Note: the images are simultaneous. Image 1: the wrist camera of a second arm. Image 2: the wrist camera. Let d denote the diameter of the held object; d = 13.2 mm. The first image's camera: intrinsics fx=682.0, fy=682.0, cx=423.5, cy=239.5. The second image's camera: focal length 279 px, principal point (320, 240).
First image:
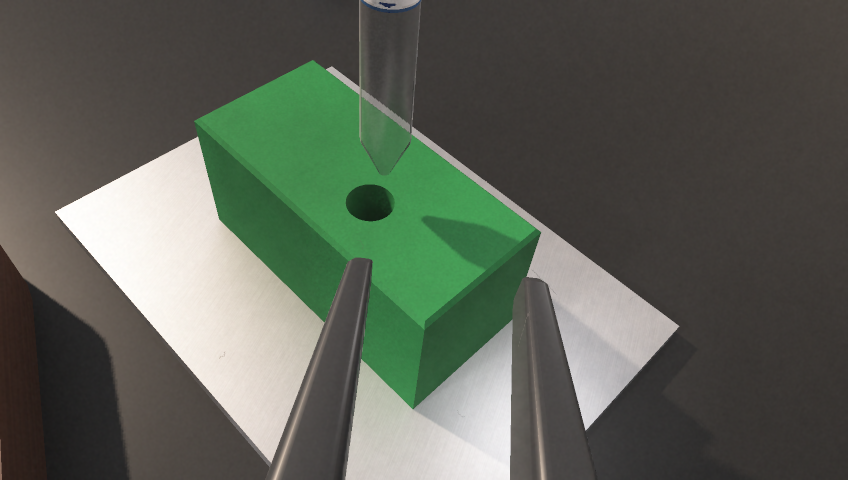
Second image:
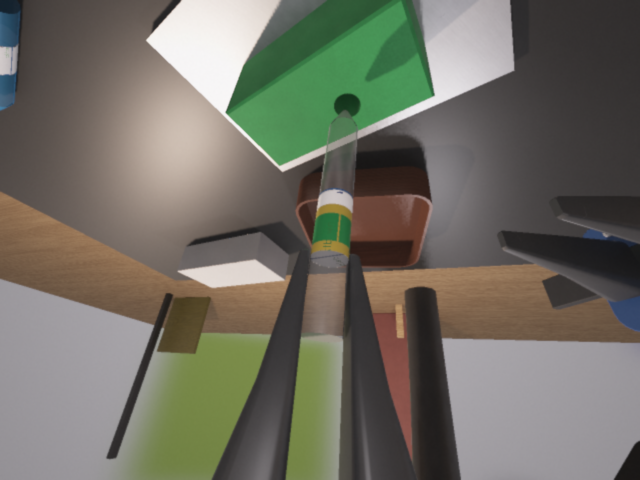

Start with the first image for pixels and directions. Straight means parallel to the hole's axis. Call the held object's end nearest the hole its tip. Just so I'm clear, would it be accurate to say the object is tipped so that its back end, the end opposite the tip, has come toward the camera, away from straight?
No
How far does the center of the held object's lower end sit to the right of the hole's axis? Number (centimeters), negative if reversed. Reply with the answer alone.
0.36
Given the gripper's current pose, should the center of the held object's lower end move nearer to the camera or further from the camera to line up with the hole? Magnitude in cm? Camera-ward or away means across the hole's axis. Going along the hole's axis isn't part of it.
nearer, 0.17 cm
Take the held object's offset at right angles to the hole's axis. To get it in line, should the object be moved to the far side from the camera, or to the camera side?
To the camera side, 1.7 mm.
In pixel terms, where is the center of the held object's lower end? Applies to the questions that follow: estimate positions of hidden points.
(384, 171)
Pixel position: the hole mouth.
(370, 202)
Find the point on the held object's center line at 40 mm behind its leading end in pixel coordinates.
(388, 43)
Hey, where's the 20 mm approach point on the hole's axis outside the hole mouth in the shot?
(371, 151)
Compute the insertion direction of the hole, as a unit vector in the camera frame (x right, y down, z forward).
[-0.07, 0.61, 0.79]
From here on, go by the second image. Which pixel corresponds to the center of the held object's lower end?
(345, 113)
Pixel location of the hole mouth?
(347, 106)
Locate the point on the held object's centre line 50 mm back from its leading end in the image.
(336, 195)
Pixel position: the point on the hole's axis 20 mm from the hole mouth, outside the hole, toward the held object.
(345, 132)
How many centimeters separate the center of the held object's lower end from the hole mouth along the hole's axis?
1.10 cm
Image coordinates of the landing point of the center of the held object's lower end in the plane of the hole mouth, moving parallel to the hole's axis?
(346, 98)
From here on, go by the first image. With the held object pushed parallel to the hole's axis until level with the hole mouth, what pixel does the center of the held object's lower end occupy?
(383, 198)
